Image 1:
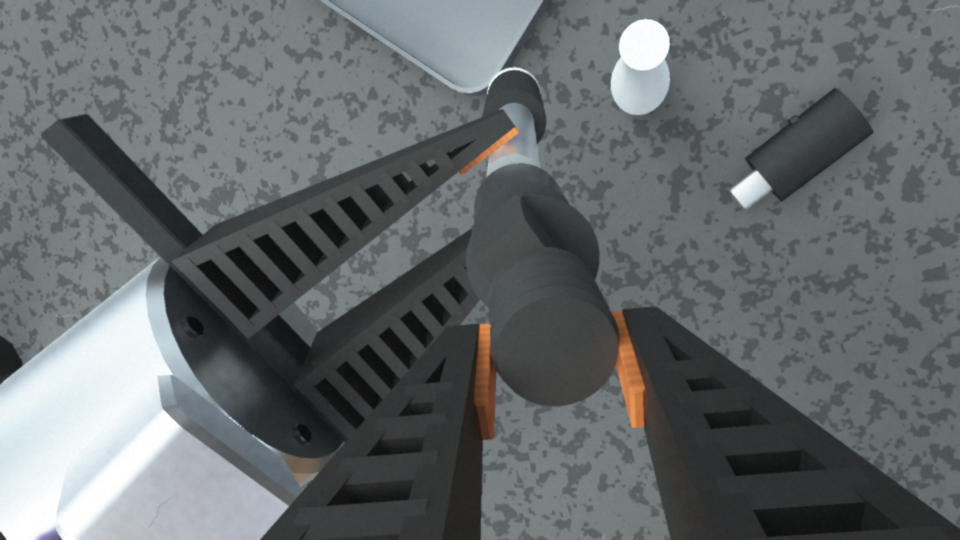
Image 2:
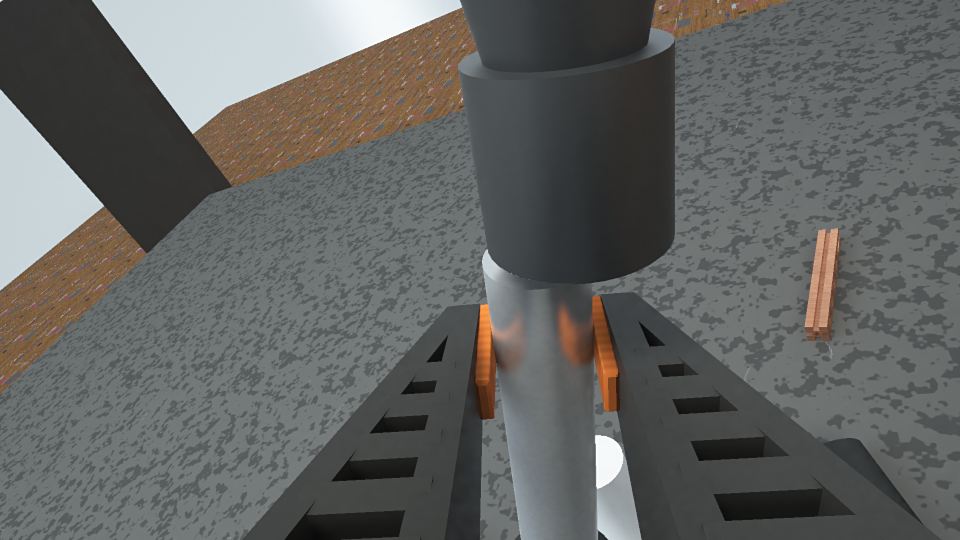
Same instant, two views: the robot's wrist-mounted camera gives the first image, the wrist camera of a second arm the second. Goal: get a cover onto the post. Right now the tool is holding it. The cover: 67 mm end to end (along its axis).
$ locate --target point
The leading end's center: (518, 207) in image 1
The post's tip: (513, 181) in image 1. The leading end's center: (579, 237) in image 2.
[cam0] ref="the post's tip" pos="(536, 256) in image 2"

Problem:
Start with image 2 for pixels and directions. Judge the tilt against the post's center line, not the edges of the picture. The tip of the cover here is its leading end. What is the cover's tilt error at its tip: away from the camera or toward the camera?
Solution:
The tip is off by 5.3° toward the camera.

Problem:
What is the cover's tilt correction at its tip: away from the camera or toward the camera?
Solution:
The tip needs 5.3° away from the camera.
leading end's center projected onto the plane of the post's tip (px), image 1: (518, 202)

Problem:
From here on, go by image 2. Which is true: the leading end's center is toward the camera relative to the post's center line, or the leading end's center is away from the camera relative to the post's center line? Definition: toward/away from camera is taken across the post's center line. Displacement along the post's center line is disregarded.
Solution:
toward

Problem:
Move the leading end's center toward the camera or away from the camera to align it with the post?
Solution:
away
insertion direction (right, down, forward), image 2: [0.11, 0.81, 0.57]
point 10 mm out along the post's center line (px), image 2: (529, 172)
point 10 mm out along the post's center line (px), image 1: (513, 195)

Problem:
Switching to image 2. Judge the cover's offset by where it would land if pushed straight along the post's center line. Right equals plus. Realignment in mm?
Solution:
-4.5 mm
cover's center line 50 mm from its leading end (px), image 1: (542, 296)
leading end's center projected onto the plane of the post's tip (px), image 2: (579, 263)
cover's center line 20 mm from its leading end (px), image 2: (561, 32)
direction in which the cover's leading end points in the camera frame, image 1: [-0.01, -0.33, 0.94]

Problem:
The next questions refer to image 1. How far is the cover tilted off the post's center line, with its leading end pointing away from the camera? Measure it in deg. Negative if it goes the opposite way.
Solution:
4.7

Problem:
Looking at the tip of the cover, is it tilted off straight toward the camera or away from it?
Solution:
Away
